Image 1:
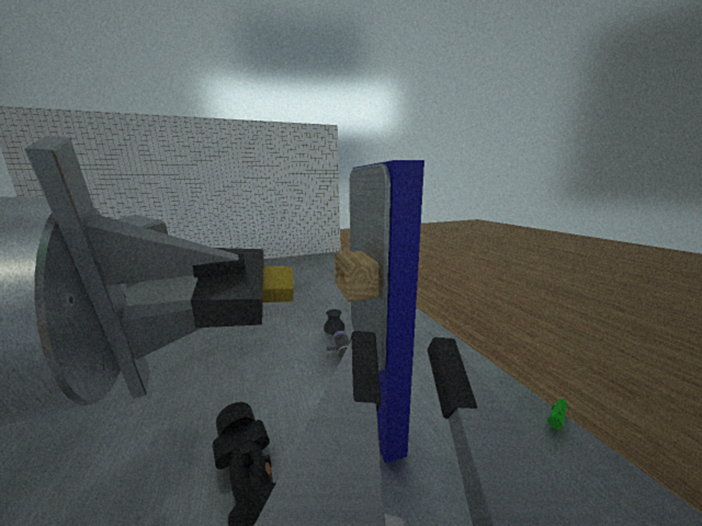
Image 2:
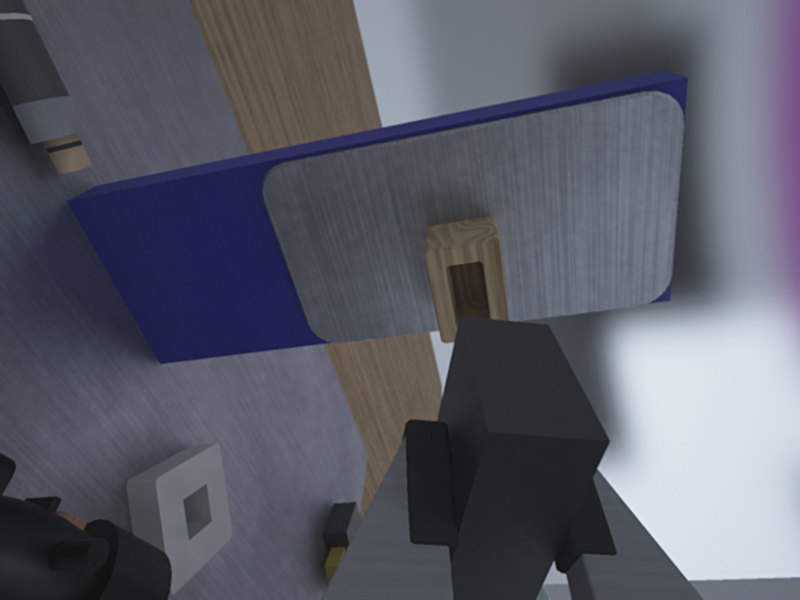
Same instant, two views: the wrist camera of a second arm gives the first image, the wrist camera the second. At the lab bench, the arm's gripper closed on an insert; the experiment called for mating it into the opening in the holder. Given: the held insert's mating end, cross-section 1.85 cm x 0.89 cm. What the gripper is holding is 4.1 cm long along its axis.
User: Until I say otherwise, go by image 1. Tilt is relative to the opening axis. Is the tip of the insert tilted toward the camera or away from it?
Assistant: away

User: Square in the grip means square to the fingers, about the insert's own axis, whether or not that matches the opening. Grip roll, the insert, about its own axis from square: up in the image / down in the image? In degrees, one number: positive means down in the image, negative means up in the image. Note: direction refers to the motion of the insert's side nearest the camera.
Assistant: 0

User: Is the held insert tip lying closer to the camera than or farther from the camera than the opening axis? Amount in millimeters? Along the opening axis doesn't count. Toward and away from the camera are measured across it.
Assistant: closer, 1.1 mm

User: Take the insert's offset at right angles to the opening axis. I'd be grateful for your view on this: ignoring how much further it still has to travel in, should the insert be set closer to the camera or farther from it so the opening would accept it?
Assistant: farther

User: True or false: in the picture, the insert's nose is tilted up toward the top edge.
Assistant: False

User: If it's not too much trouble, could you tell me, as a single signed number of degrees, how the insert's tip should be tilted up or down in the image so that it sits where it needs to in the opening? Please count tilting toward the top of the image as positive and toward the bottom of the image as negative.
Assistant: +6°

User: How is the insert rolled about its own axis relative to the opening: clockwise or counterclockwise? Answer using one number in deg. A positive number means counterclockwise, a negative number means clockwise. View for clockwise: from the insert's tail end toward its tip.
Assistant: -19
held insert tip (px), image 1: [292, 283]
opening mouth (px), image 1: [340, 275]
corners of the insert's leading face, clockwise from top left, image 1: [291, 266], [294, 288], [292, 301], [290, 279]
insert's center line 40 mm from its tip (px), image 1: [204, 284]
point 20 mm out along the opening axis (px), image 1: [302, 279]
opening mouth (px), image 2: [469, 296]
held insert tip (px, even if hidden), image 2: [469, 362]
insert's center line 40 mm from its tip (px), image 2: [510, 531]
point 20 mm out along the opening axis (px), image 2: [472, 342]
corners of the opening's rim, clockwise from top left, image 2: [445, 266], [482, 260], [491, 324], [456, 328]
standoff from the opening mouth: 25.3 mm
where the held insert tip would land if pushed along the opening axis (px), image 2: [466, 301]
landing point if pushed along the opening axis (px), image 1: [341, 278]
